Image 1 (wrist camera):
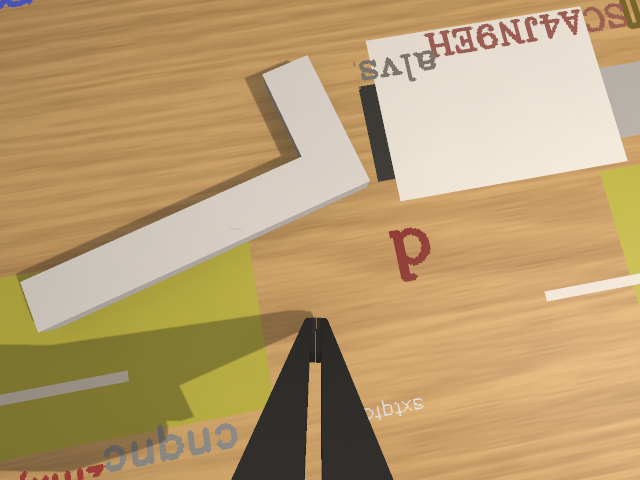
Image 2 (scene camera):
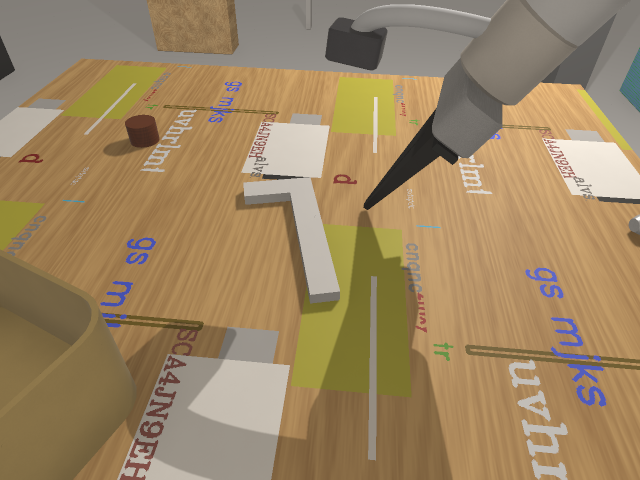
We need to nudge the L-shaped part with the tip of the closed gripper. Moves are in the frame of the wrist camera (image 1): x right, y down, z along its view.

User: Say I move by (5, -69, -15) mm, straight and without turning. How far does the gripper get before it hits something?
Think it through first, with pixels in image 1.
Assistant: Path of the gripper's tip: (316, 322) to (329, 158)
Height above the table: 5 mm to 28 mm
Nothing is in the way.
Answer: All the way
